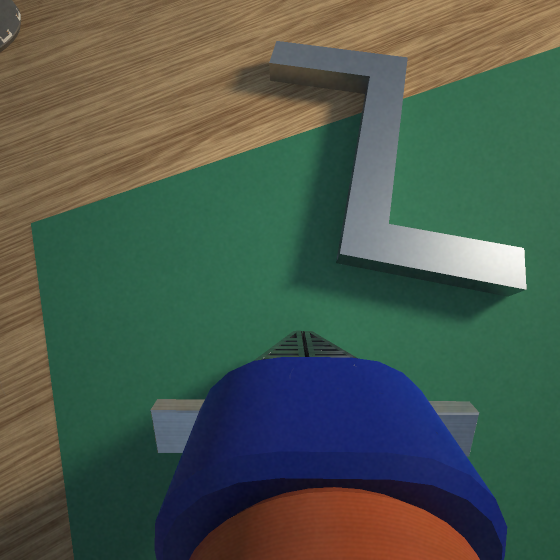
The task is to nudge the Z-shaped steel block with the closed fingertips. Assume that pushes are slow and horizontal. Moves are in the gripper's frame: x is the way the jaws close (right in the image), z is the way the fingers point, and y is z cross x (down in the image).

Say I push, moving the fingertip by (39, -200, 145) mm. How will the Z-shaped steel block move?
It slides, and turns clockwise by about 10° (seen from above).

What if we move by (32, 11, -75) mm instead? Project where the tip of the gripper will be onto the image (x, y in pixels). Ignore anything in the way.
(438, 522)

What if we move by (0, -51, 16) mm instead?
(302, 238)

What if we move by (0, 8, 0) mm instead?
(302, 358)
